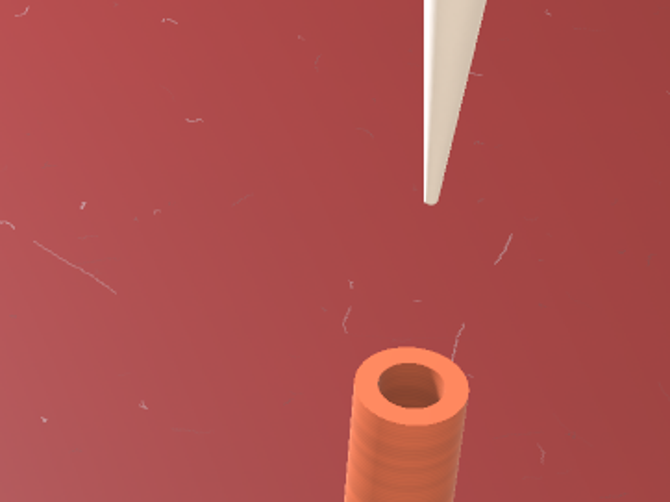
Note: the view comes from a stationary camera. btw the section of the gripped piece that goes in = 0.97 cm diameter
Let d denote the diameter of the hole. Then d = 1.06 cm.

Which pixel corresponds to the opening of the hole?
[411, 385]
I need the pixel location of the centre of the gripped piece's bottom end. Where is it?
[430, 200]
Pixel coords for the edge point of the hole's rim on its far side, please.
[414, 363]
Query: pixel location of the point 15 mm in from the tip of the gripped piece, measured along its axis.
[441, 107]
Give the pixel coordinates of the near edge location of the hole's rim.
[409, 408]
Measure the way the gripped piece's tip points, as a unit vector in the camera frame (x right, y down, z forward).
[-0.09, 0.66, 0.74]
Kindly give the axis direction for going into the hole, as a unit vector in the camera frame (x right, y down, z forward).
[-0.08, 0.67, 0.74]
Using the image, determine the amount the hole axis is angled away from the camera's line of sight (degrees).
48
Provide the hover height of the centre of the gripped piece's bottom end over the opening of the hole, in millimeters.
41.0
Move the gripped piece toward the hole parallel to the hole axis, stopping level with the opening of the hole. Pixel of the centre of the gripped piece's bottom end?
[406, 417]
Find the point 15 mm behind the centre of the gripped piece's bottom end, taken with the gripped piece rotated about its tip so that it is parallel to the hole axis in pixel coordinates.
[441, 107]
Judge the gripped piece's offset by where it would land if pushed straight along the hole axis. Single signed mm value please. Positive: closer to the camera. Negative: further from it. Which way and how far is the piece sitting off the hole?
7.4
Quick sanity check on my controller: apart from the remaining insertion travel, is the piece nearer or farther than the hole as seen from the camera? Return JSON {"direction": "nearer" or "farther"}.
{"direction": "nearer"}
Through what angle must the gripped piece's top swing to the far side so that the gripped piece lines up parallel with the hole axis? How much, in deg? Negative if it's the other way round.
0
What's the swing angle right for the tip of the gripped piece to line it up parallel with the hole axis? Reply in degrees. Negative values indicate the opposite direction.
0
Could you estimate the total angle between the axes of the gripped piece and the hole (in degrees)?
0
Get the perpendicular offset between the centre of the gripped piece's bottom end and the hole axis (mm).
7.4
